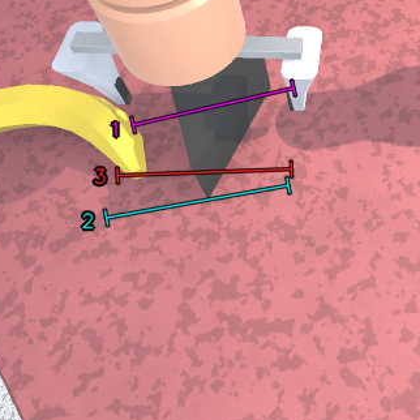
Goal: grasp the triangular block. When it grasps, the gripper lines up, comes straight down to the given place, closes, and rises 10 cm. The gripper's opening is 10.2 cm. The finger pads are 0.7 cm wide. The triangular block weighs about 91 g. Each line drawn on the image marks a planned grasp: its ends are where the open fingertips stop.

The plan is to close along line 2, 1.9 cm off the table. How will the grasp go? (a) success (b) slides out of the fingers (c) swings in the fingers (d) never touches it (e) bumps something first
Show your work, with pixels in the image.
Open fingertips: (106, 217) and (288, 185)
Way in: clear.
Between the pads: nothing. They close 0.7 cm to the side of it.
Answer: d
